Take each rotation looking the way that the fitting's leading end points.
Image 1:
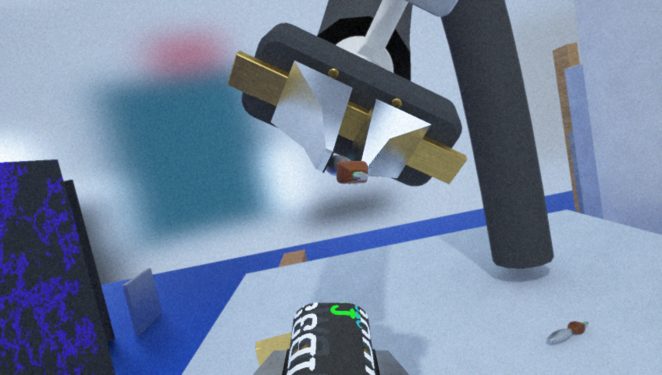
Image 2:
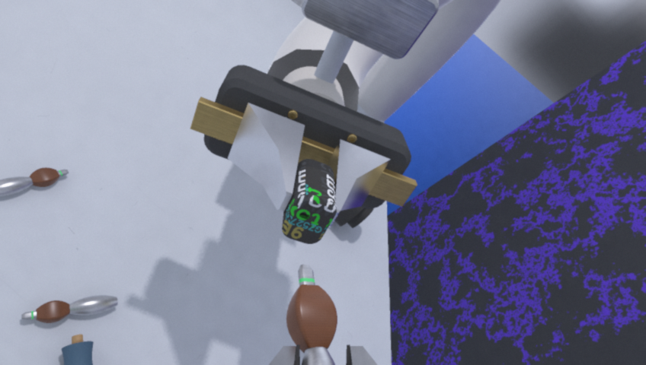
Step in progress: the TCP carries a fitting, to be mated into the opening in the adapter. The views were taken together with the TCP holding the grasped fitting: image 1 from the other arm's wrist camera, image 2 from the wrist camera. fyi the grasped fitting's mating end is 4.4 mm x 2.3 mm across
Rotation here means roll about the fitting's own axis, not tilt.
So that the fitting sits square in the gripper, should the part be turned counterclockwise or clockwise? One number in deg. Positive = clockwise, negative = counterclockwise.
-24
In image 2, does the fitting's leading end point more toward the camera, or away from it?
away
